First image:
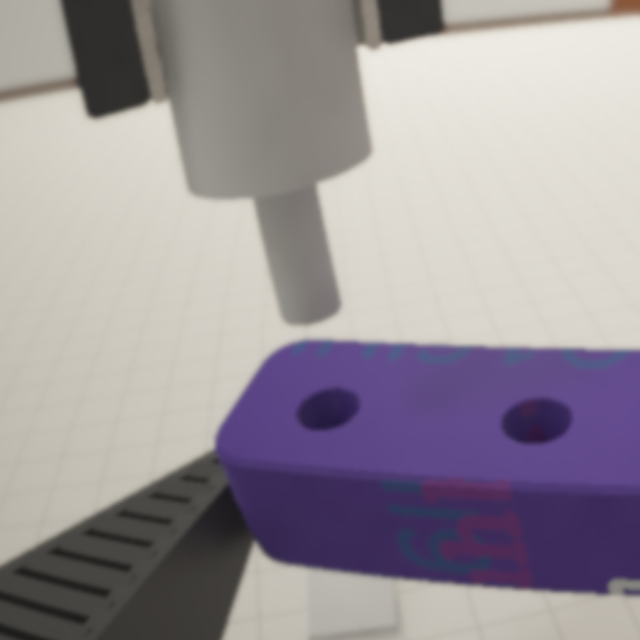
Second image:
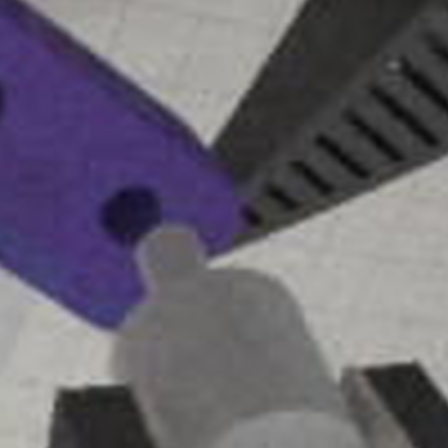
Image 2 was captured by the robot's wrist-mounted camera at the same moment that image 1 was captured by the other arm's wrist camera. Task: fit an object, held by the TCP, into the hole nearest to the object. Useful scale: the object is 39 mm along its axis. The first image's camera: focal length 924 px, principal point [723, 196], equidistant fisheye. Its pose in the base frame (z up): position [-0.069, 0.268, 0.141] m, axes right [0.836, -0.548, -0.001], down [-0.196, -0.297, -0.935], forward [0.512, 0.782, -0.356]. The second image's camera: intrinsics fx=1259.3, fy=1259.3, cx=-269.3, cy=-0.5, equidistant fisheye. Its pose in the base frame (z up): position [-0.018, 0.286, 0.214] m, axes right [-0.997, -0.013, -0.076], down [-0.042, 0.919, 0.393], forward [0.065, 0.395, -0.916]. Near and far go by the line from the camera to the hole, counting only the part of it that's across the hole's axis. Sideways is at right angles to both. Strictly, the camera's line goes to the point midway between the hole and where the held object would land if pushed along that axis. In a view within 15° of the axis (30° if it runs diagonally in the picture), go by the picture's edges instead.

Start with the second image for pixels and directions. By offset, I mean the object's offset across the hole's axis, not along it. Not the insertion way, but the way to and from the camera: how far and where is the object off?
5 mm too close to the camera

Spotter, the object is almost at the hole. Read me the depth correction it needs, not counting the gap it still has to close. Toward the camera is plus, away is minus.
-5 mm

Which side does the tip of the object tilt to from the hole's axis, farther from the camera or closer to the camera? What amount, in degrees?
4° closer

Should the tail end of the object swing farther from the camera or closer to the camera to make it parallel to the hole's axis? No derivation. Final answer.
Closer

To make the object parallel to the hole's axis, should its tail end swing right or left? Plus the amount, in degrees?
5° right

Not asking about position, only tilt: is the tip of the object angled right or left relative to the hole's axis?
Right
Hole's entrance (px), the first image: [327, 408]
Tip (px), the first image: [311, 311]
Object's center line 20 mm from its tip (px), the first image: [275, 146]
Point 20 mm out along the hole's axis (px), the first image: [289, 277]
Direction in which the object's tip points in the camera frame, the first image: [0.05, 0.94, 0.34]
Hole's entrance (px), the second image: [131, 215]
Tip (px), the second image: [167, 248]
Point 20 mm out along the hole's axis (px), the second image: [176, 295]
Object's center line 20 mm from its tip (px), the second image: [211, 360]
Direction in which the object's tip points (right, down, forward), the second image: [0.04, -0.43, 0.90]
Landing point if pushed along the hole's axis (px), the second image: [127, 182]
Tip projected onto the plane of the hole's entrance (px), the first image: [345, 427]

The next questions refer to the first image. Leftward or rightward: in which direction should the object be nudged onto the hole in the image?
Leftward
